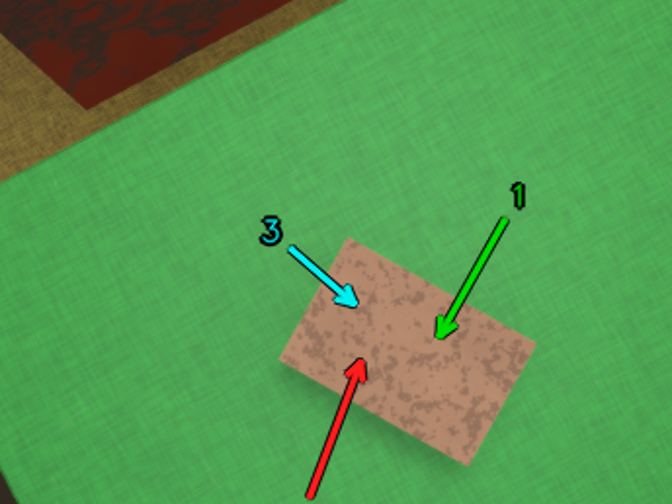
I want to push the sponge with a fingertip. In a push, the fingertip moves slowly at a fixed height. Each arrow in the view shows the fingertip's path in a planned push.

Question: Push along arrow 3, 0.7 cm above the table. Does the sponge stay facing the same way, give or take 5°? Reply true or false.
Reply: true
